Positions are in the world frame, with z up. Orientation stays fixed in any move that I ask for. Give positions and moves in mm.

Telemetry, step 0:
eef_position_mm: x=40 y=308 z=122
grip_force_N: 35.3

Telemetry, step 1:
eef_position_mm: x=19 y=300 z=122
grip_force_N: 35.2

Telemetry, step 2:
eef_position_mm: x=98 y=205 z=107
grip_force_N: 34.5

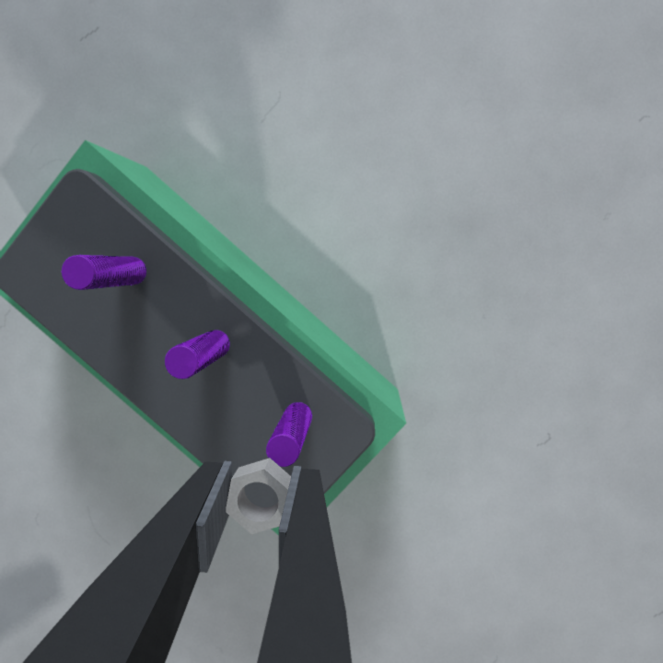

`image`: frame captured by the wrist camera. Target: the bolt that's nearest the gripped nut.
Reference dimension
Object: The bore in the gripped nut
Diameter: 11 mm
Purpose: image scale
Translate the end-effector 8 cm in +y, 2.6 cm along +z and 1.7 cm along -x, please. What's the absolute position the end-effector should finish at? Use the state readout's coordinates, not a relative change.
x=81 y=285 z=133
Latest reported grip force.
34.5 N
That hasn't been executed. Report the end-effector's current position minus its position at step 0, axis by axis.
x=58 y=-103 z=-15
